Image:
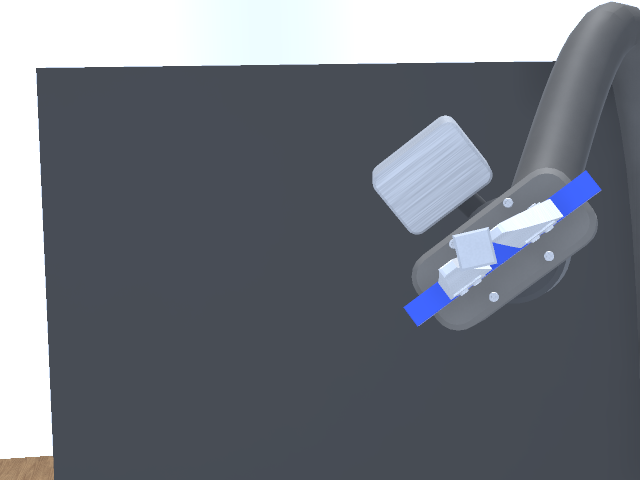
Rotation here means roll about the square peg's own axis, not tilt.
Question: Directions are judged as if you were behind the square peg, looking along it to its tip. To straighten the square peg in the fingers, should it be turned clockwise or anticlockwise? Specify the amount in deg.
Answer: clockwise, 24 degrees
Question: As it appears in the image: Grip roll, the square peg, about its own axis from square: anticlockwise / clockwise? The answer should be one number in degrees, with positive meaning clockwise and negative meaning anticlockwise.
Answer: 24
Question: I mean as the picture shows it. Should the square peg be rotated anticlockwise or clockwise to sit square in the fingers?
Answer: anticlockwise
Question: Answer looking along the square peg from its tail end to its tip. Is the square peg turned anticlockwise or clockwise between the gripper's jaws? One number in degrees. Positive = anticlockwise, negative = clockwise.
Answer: 24
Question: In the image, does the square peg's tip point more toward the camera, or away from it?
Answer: toward
